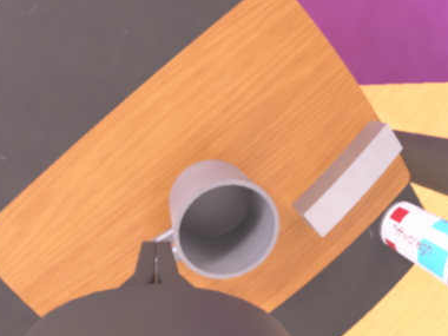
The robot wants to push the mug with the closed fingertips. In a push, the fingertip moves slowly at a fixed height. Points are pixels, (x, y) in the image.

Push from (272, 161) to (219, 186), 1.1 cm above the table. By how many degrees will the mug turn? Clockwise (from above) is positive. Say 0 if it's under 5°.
-21
